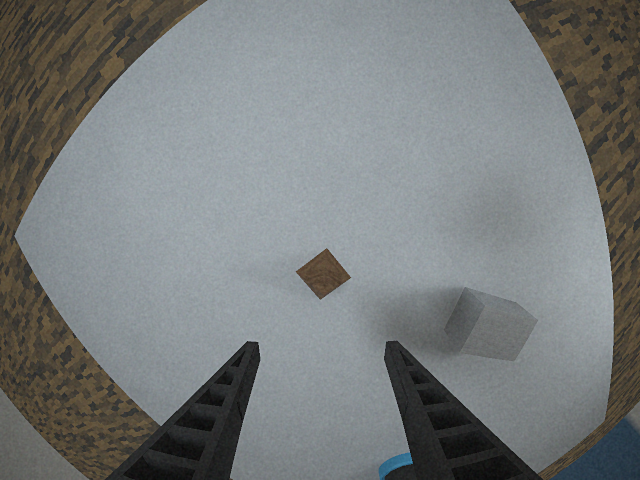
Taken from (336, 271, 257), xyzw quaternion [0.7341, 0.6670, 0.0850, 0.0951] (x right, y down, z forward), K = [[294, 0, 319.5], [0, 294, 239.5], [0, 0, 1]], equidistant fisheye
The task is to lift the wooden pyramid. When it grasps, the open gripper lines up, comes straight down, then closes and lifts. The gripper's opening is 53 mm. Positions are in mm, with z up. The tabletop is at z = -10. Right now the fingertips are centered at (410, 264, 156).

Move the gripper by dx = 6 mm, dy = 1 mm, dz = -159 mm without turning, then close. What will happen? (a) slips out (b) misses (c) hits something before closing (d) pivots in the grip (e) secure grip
a
